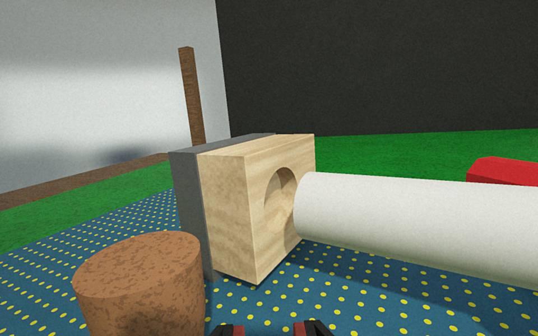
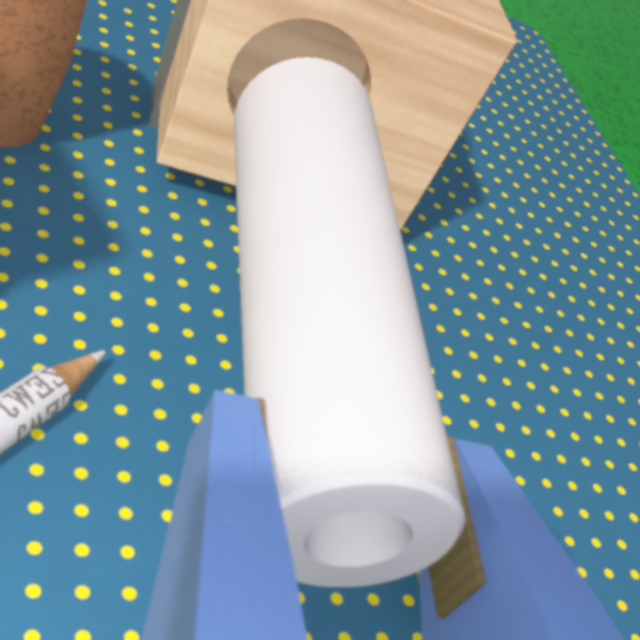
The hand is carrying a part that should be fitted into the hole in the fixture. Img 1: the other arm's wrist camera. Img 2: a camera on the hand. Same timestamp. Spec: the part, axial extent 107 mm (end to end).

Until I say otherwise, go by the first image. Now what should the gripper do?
It's lined up and straight, so slide it straight in.
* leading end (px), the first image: [308, 204]
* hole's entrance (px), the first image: [282, 200]
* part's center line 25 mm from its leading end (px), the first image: [364, 212]
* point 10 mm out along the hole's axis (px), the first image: [300, 203]
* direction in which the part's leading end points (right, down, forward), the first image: [-0.83, -0.06, 0.55]
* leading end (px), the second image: [303, 124]
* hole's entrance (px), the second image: [299, 90]
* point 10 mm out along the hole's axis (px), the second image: [302, 113]
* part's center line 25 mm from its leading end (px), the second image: [312, 192]
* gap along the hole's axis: 14 mm
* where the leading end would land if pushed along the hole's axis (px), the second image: [299, 90]
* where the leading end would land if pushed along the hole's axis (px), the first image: [282, 201]
